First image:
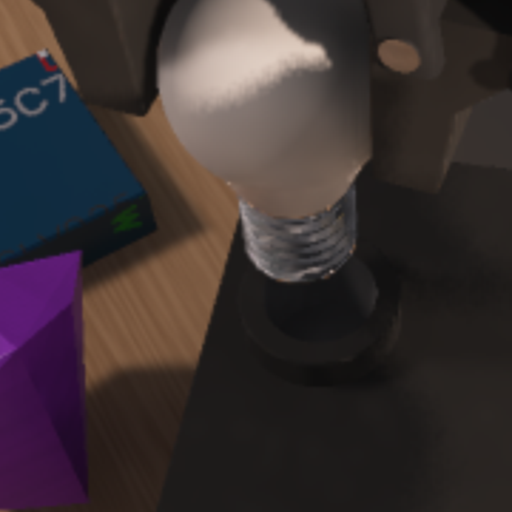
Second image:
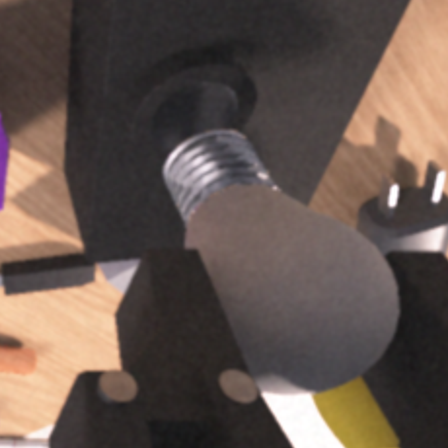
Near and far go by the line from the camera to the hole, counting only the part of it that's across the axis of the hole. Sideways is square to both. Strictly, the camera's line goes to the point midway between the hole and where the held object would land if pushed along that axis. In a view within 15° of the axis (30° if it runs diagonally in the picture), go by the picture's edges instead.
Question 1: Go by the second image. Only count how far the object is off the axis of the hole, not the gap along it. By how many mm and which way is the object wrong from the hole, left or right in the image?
1.6 mm left
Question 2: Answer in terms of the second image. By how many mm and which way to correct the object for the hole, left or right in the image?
1.6 mm right
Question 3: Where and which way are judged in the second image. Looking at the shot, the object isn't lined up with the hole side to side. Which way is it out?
Left
